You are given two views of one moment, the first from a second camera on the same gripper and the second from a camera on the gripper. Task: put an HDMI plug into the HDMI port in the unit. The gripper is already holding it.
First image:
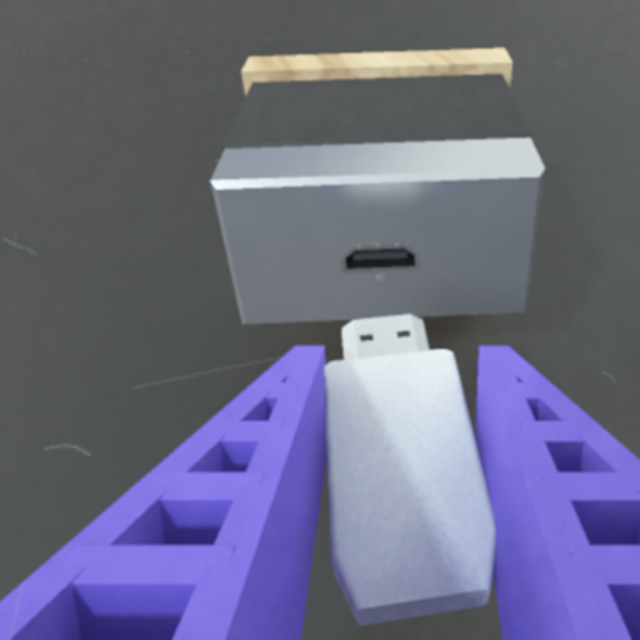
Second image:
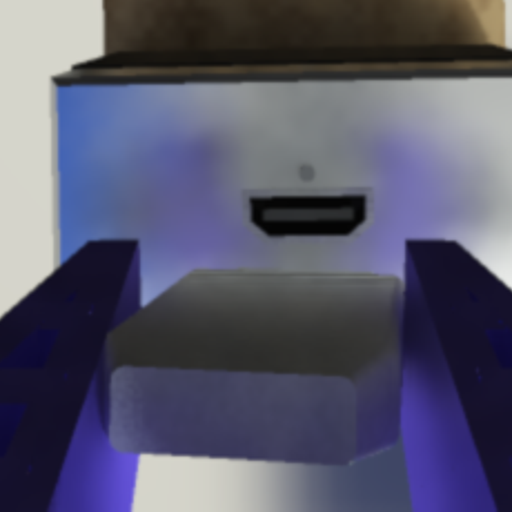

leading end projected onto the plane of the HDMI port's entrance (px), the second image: [305, 240]
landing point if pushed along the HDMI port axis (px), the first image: [381, 246]
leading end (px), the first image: [382, 324]
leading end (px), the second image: [305, 291]
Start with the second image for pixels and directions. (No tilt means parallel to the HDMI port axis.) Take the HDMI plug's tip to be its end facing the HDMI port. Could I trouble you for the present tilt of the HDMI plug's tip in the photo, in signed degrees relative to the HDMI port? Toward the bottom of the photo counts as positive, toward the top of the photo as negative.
+6°
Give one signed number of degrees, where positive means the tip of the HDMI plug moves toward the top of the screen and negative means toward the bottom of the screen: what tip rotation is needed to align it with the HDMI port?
6
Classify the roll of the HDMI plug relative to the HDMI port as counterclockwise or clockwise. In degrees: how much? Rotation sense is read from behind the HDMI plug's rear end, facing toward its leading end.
1° clockwise
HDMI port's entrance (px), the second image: [308, 215]
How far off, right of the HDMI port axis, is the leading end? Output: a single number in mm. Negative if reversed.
0
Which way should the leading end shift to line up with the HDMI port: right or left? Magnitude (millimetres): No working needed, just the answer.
0 mm
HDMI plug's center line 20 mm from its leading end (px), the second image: [279, 334]
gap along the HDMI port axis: 22 mm
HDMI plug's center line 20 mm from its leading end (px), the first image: [397, 430]
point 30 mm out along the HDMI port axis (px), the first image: [381, 371]
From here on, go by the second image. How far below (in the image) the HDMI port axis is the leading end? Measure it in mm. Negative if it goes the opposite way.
3
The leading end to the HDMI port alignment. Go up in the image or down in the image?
up
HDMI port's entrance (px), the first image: [380, 258]
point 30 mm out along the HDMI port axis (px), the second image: [307, 282]
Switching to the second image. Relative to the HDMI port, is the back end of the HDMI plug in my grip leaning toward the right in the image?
No
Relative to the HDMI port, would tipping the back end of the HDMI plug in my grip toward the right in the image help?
Yes
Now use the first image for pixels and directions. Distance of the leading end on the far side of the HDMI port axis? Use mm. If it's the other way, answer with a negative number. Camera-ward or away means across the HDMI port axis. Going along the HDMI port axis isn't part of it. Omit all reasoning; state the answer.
-3
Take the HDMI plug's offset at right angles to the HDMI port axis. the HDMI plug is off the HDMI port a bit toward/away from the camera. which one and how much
toward, 3 mm
